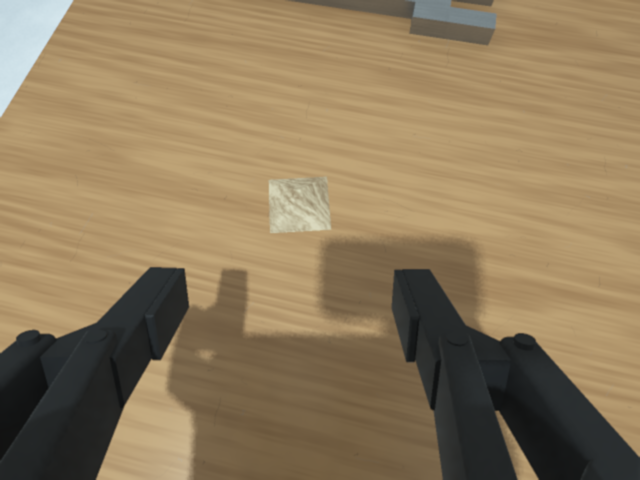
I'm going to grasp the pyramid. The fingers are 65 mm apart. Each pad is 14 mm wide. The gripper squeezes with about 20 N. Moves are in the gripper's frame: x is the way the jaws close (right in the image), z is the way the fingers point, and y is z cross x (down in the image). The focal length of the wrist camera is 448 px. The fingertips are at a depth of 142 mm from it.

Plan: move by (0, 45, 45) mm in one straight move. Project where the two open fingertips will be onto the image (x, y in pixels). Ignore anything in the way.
(226, 328) and (371, 329)

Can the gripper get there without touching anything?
Yes.

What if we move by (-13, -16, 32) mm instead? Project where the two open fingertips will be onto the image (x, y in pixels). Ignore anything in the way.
(172, 207) and (347, 208)

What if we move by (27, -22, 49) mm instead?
(283, 180) and (446, 181)
